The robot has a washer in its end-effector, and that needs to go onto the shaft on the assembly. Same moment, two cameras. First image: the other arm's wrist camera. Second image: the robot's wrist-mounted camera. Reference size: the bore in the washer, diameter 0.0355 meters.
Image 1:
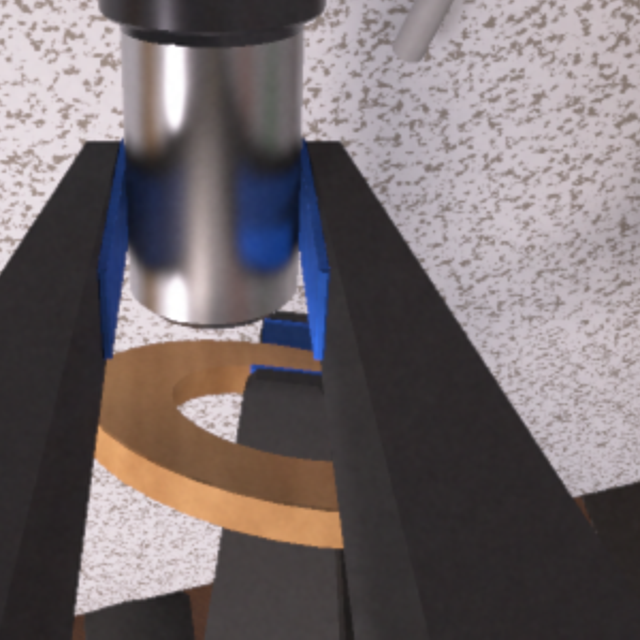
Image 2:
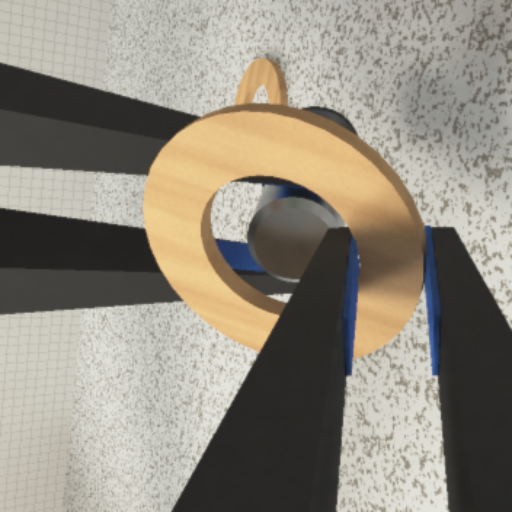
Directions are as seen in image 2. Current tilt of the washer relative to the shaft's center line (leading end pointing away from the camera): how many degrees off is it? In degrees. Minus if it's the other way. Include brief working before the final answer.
Leading end at [287, 239]
10 mm back along its center line: [268, 265]
If it were straight, that would be at [281, 261]
The difference has a component of 7.4 px farther from the camera
At about 4.29 px/mm, that's 7.4 / 4.29 = 1.7 mm
Its rear end leans asin(1.7 / 10) = 10° that way, so its leading end points closer to the camera
Final answer: -10
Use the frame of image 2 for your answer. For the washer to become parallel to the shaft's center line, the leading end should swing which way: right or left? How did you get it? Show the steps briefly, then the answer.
Leading end at [287, 239]
10 mm back along its center line: [268, 265]
If it were straight, that would be at [281, 261]
The difference has a component of 11.3 px left
At about 5.0 px/mm, that's 11.3 / 5.0 = 2.3 mm
Its rear end leans asin(2.3 / 10) = 13° that way, so its leading end points right
Final answer: Left
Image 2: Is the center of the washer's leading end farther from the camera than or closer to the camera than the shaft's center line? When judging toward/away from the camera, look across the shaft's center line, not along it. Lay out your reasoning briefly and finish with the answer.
Image 2: leading end at [287, 239], shaft at [294, 244]
Image 1: leading end at [289, 408], shaft at [213, 293]
Let g be the gap along the axis, d the offset away from image 2's camera, and s the offset to the right in image 2
s ≈ -1.9 mm
In image 2 it looks -0.8 mm out along the axis: 0.47 g + 0.88 d + 0.01 s = -0.8
In image 1 it looks 17.0 mm out along the axis: 0.88 g + 0.05 d - 0.48 s = 17.0
Solving: g = 18.9 mm, d = -11.0 mm
Final answer: Closer
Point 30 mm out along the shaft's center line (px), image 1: [214, 467]
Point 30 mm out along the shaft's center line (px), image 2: [277, 311]
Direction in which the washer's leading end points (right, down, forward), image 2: [0.24, -0.51, 0.83]
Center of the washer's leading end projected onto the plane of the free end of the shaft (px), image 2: [296, 203]
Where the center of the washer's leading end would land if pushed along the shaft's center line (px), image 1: [292, 295]
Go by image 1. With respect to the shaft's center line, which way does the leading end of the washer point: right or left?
Right
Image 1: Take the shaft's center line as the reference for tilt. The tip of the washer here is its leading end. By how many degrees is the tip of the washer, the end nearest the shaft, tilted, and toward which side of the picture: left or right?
8° to the right
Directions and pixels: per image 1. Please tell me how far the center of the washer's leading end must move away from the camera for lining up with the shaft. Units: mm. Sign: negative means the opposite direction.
0.3
